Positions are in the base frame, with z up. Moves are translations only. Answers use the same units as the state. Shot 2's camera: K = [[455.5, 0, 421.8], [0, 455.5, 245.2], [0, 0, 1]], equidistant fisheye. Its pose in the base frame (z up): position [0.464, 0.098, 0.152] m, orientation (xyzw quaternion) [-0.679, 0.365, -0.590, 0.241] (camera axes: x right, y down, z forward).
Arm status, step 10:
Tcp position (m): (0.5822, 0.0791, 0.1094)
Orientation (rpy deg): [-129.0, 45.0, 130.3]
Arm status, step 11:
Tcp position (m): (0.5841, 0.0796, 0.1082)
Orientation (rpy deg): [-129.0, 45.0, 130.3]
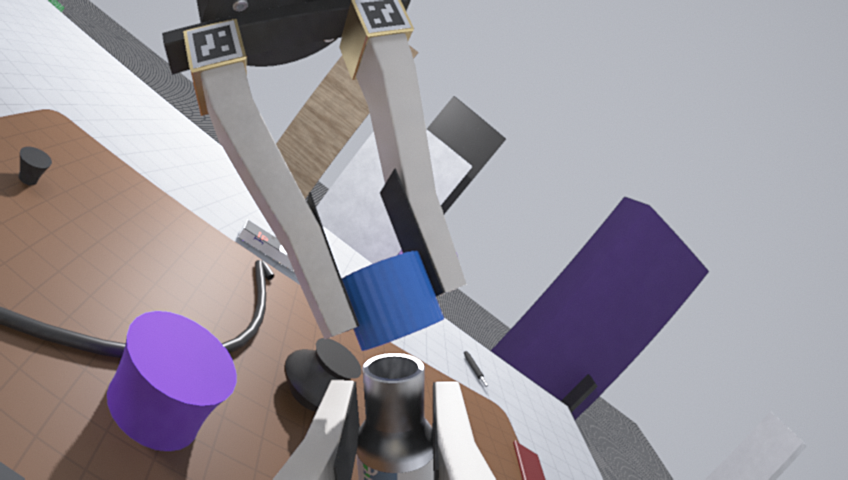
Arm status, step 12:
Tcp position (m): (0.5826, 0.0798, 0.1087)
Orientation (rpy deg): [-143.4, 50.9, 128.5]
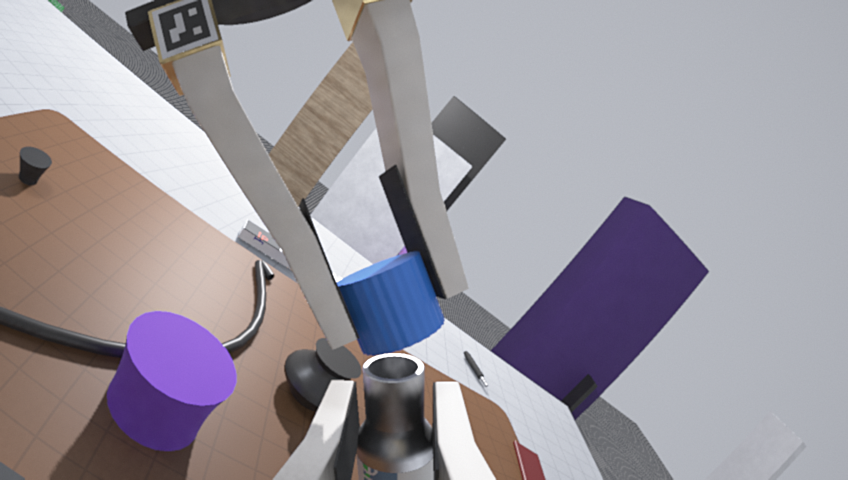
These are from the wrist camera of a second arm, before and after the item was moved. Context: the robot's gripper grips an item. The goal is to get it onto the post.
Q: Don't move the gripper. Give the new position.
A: (0.5826, 0.0798, 0.1087)
